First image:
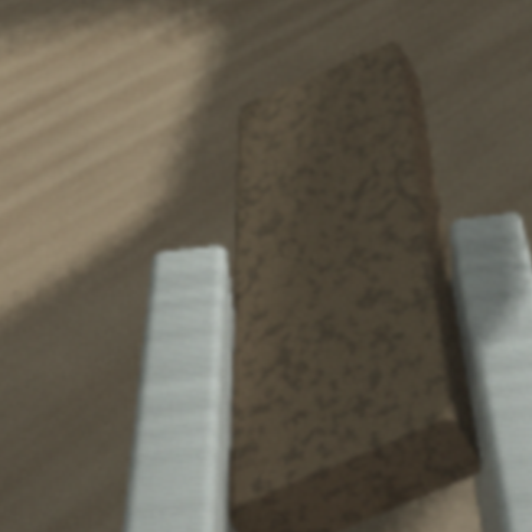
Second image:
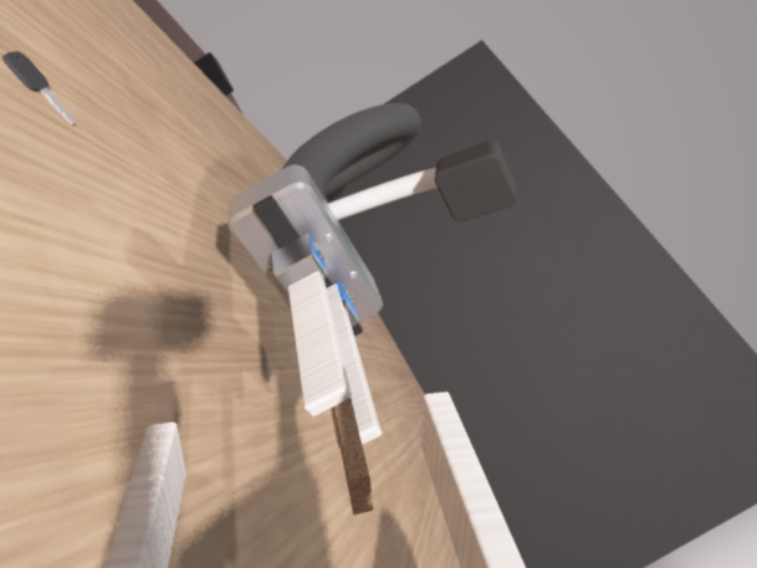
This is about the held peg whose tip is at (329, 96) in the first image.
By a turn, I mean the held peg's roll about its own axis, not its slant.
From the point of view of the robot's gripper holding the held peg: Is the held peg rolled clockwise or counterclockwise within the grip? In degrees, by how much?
Counterclockwise, 21.7°
